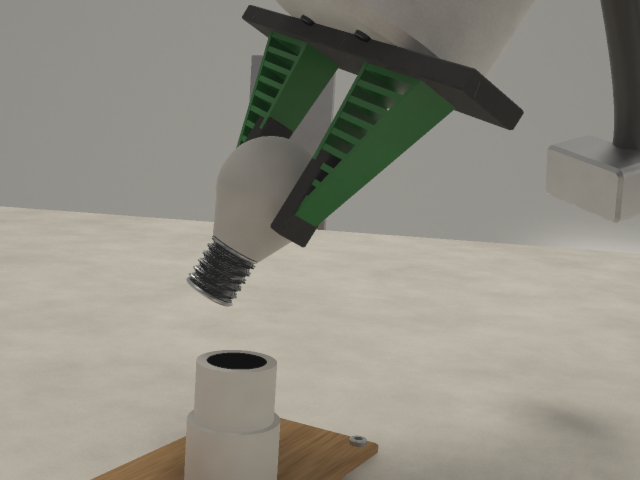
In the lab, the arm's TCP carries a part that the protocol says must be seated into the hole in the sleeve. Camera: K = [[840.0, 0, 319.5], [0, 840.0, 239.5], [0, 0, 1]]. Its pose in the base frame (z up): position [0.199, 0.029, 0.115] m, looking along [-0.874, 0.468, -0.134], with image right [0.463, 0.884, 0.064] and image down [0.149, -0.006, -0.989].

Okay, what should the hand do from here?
Swing the part's top 28° to the left, pivoting on its bottom. Shift the part 9.8 mm to the right and 12.7 mm toward the viewer. Then slide it straight in.
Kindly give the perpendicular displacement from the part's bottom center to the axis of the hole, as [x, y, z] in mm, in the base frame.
[15.5, 4.4, 0.0]
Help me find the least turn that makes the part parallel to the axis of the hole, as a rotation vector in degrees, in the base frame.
[27, -10, 0]
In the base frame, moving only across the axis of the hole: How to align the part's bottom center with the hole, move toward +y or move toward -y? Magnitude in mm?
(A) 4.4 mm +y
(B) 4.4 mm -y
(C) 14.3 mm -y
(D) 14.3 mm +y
A
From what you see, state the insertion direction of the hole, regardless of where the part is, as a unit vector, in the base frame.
[0.00, 0.00, -1.00]
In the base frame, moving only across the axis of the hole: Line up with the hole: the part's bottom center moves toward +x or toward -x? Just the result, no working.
+x
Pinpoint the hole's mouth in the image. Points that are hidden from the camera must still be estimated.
(236, 360)
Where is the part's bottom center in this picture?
(208, 293)
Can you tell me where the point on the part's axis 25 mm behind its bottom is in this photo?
(250, 225)
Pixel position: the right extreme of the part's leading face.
(229, 305)
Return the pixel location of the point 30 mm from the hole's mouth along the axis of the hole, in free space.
(242, 262)
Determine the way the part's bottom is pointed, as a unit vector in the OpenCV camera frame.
[-0.53, 0.85, 0.05]
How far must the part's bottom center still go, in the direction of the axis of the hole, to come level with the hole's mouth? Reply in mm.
17.6 mm
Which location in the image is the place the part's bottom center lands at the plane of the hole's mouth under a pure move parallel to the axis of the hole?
(205, 348)
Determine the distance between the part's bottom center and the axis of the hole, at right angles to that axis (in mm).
16.1
